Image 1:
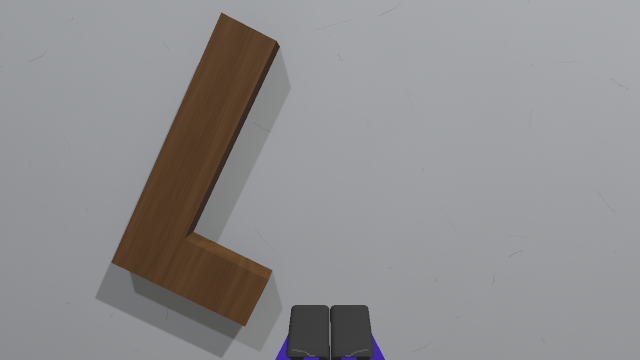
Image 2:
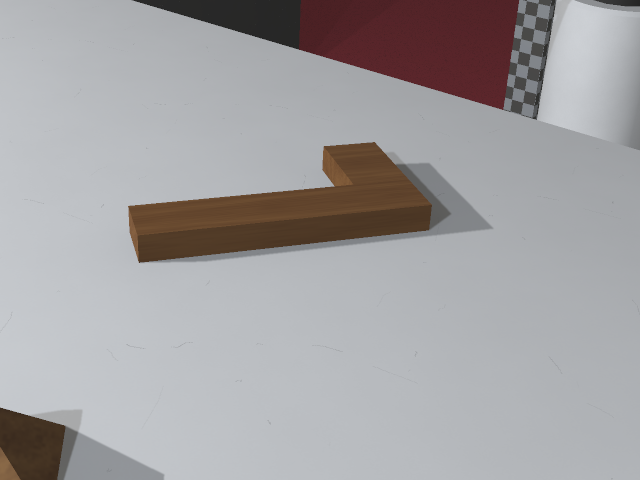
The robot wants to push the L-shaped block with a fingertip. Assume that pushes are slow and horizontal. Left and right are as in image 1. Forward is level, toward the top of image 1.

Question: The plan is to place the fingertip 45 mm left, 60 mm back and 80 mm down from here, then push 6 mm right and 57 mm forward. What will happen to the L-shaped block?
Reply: It slides, and turns counterclockwise by about 15° (seen from above).
